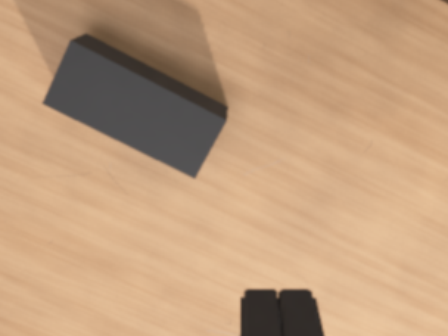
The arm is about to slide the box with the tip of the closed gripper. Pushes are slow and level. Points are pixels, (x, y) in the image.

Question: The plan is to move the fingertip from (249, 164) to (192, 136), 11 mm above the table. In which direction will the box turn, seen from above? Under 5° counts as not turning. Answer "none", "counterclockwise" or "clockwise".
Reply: none
